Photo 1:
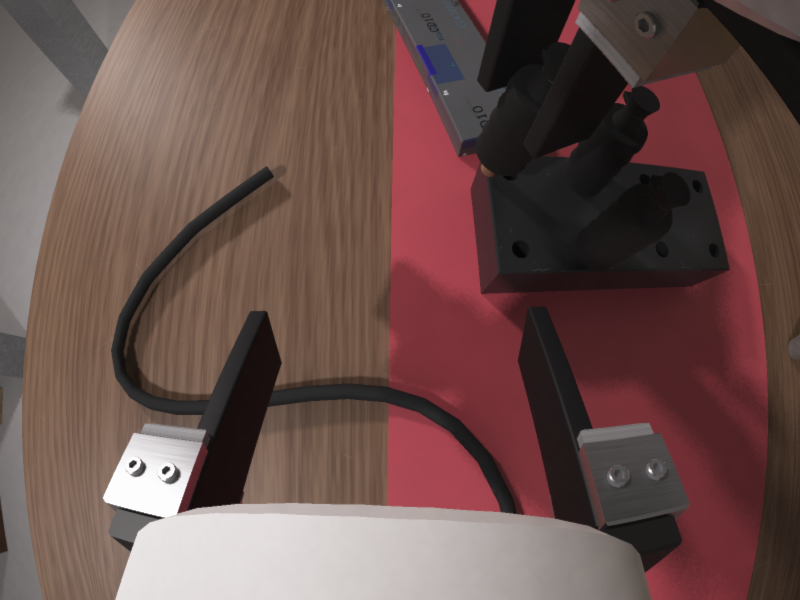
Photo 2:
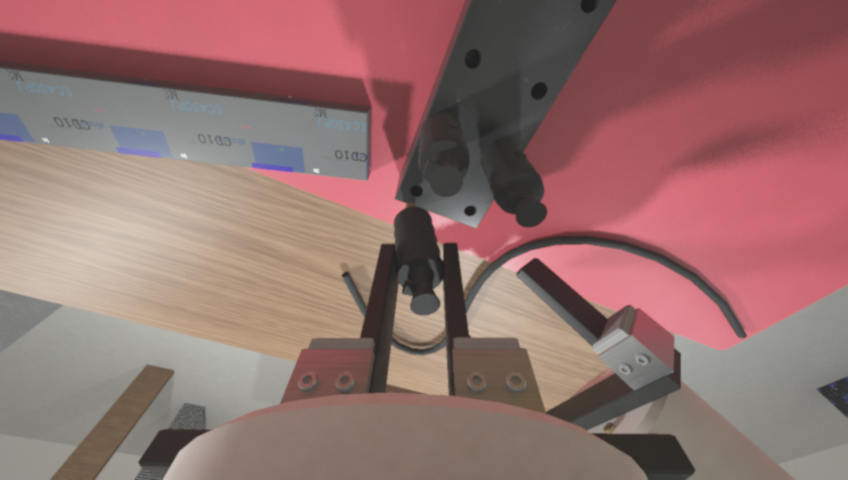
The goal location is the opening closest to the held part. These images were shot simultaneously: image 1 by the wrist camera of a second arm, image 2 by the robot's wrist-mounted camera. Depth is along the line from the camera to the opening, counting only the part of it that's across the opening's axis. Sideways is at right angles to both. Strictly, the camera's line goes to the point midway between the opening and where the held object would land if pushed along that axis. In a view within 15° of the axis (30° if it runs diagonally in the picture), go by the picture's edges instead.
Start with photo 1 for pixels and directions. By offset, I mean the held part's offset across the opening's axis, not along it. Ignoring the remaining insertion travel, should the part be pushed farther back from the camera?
Yes.
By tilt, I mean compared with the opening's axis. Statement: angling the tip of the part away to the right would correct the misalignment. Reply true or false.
true
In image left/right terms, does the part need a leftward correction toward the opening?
No
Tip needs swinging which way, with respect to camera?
Toward the camera.
